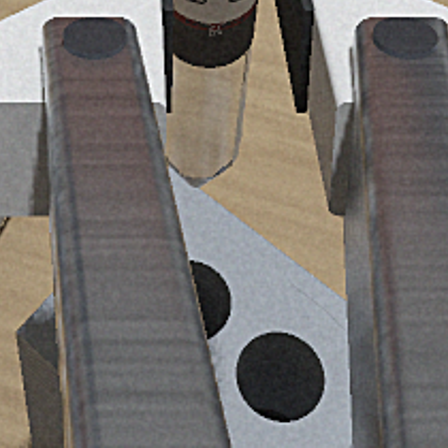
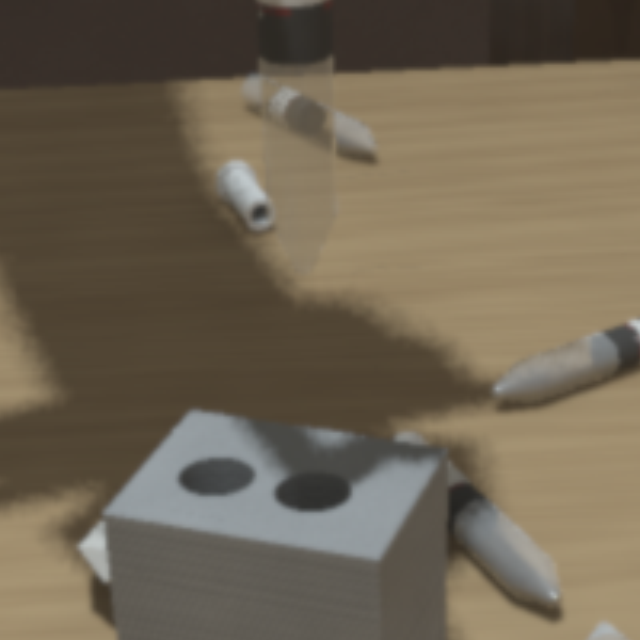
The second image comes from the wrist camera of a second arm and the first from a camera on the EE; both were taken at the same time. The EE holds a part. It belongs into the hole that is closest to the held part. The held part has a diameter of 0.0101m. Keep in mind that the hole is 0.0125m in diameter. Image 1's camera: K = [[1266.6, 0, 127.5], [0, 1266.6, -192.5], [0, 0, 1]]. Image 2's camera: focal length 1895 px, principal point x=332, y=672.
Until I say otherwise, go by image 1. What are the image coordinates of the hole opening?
x=189, y=300
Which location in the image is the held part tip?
x=196, y=178
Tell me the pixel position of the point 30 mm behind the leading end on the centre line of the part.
x=206, y=38
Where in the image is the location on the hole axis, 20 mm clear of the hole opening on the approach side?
x=194, y=235
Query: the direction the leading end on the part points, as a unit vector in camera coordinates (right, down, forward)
[0.00, 0.72, 0.70]
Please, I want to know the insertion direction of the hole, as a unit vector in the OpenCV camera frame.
[0.00, 0.72, 0.70]
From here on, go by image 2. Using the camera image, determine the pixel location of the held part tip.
x=304, y=271
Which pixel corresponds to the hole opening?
x=313, y=491
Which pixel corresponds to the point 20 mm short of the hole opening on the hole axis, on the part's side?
x=308, y=377
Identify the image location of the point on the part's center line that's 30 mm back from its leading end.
x=296, y=67
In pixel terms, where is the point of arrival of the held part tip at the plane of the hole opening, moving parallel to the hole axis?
x=313, y=488
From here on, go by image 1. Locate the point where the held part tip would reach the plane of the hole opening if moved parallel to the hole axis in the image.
x=186, y=307
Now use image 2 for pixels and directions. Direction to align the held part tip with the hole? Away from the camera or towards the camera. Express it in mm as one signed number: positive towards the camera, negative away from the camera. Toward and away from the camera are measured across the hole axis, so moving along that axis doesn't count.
1.1
